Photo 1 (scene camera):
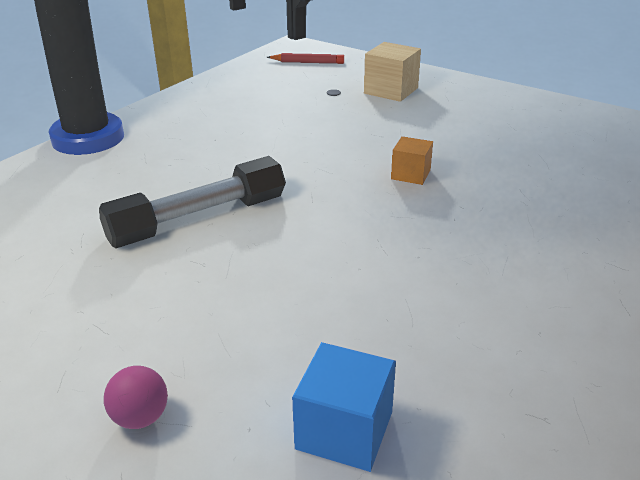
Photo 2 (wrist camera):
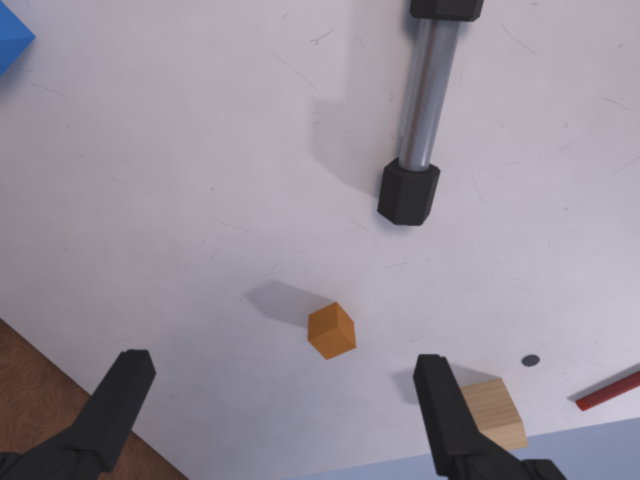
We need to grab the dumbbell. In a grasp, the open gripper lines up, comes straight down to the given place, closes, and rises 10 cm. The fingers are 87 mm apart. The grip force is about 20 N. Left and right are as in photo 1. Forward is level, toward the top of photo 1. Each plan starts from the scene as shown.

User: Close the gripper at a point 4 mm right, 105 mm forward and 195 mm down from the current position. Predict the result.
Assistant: The fingers miss it, and close on air.

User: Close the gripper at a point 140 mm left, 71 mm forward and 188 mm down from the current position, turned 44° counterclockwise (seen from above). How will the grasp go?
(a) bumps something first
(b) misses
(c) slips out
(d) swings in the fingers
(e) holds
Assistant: b
